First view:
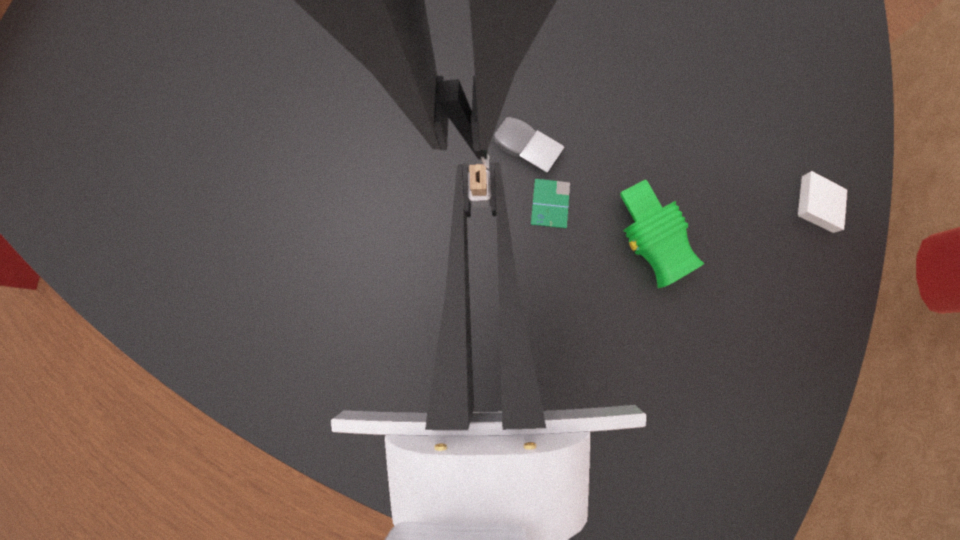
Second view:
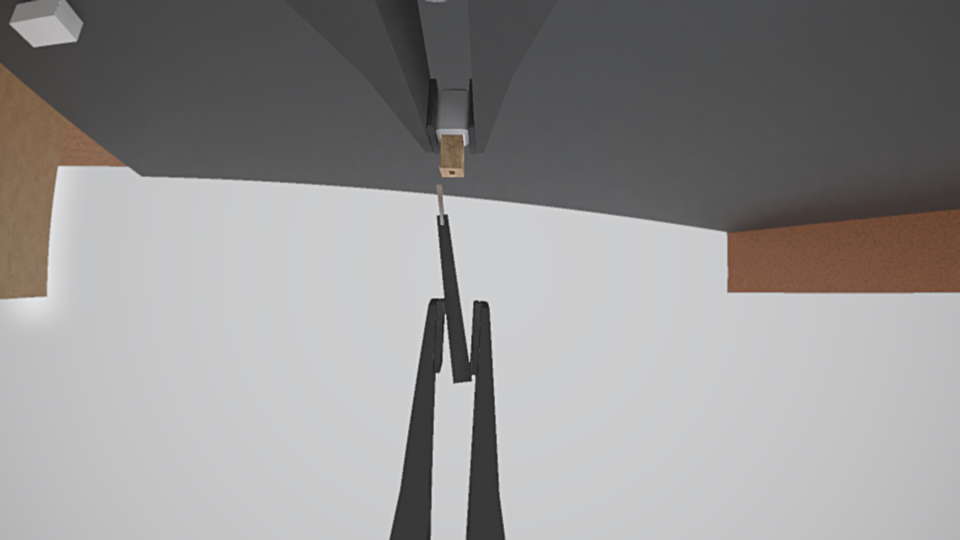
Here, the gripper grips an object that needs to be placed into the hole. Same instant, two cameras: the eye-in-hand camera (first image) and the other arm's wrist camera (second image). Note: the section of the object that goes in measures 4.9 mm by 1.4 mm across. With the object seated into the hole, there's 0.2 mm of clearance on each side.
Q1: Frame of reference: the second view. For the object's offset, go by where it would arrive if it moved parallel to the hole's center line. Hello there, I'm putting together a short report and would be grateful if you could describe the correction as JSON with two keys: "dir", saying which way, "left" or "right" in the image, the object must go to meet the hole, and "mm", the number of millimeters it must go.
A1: {"dir": "right", "mm": 4}
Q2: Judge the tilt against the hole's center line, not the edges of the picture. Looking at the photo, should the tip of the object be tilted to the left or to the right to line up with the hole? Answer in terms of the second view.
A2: To the right.
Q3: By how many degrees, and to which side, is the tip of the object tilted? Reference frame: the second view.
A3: 8° to the left
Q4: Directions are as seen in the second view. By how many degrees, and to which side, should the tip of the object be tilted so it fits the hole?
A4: 8° to the right
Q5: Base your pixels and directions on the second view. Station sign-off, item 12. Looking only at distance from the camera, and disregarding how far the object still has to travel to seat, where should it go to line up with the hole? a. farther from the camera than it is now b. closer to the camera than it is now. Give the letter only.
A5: b
